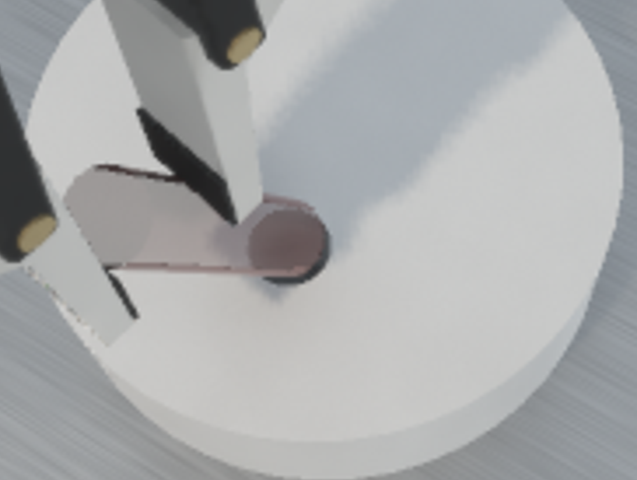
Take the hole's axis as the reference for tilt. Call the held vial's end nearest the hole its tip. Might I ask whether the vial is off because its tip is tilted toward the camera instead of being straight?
No
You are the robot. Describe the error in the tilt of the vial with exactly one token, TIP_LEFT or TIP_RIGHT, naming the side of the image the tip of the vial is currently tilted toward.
TIP_RIGHT
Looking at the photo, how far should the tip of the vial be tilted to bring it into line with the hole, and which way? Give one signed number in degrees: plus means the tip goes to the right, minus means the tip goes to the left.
-21.9°
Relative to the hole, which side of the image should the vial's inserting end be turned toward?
Left
